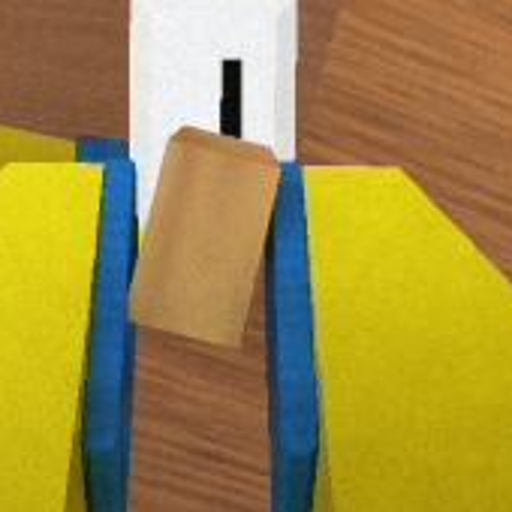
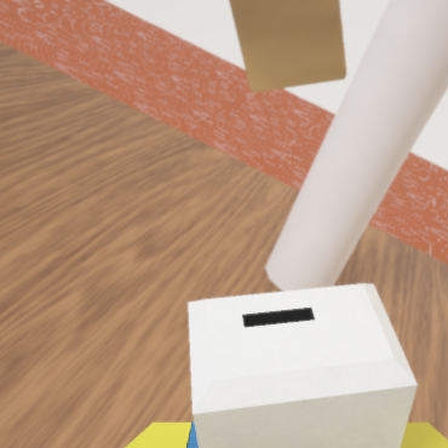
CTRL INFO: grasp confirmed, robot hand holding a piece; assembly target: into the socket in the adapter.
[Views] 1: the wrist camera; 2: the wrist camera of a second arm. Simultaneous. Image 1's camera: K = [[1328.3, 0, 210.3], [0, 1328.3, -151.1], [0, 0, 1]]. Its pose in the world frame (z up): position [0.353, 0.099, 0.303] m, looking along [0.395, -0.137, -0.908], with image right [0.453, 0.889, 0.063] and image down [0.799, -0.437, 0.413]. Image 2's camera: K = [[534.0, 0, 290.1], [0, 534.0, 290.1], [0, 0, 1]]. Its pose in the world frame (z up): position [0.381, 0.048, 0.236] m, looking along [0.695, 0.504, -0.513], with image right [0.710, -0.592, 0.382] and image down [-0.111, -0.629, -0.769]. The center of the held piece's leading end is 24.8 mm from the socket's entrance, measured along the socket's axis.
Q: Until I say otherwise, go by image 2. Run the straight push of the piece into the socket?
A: Not yet. Swing the piece's rear end 11 deg right and 3 deg farther from the camera, pivoting on its tip. Roll it 13 deg counterclockwise, as seen from its rear end. Move the piece 0.001 m left and 0.002 m farther from the camera. Then push it straight in.
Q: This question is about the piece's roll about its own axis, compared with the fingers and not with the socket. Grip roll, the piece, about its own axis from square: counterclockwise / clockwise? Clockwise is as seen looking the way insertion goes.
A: clockwise
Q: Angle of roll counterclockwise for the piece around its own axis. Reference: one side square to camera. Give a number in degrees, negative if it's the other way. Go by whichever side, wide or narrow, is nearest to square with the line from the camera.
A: -7
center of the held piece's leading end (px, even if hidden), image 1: [212, 193]
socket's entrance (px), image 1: [231, 100]
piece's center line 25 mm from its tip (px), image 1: [203, 236]
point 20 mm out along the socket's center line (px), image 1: [236, 160]
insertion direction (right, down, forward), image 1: [0.00, -0.03, 1.00]
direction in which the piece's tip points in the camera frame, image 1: [0.02, 0.17, 0.99]
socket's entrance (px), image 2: [278, 317]
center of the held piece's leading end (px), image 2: [298, 82]
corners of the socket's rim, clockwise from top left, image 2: [243, 315], [310, 307], [313, 319], [244, 326]
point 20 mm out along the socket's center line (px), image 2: [279, 135]
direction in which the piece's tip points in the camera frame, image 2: [0.17, 0.70, 0.70]
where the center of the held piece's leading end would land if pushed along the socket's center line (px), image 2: [291, 328]
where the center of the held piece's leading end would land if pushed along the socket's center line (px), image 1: [211, 112]
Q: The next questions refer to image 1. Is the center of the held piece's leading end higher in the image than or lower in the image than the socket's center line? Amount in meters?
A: lower, 0.001 m
